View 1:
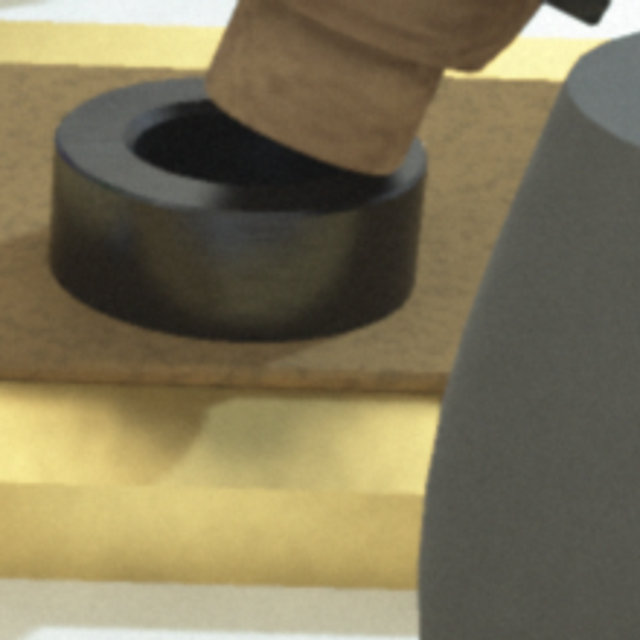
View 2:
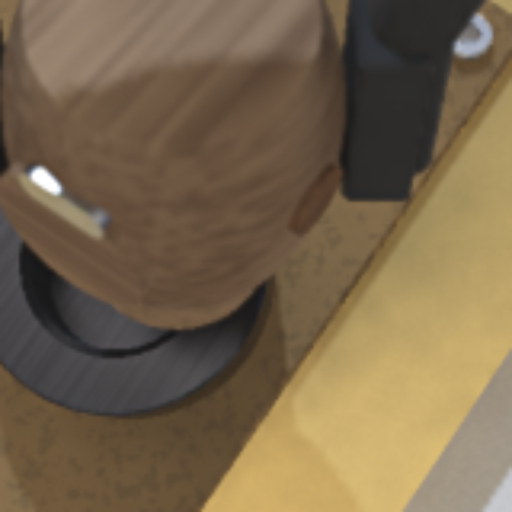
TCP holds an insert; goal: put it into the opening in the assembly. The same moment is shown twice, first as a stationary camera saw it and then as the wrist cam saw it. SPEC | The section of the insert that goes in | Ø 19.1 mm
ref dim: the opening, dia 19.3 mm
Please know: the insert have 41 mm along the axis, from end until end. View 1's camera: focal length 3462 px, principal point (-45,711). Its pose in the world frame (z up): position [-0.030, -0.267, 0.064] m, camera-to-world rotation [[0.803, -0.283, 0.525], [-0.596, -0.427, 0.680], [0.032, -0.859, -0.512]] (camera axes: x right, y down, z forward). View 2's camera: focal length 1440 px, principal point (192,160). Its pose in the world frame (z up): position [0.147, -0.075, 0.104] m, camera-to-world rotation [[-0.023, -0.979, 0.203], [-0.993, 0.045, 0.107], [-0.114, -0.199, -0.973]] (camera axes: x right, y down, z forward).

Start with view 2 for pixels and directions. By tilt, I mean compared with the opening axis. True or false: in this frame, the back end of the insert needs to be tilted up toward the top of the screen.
False
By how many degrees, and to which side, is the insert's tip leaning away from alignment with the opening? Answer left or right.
6 degrees, left
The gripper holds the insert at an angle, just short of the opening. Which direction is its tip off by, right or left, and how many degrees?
Left, 6 degrees
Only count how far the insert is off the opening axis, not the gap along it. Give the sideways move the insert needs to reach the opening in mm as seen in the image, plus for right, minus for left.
-7.2 mm
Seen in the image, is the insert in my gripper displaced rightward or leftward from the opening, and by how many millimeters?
Rightward, 7.2 mm
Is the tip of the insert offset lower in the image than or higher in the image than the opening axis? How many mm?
higher, 0.4 mm
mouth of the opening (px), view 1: (241,141)
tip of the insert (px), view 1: (299,128)
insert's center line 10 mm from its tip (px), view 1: (346,23)
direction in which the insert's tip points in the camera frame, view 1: [-0.37, 0.85, 0.38]
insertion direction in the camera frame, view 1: [-0.03, 0.86, 0.51]
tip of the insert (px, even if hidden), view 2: (176,250)
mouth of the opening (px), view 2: (114,260)
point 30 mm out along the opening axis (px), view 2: (58,215)
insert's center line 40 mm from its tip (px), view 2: (171,22)
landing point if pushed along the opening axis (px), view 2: (180,255)
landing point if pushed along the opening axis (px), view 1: (296,166)
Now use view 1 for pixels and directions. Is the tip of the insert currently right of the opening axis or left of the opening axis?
right
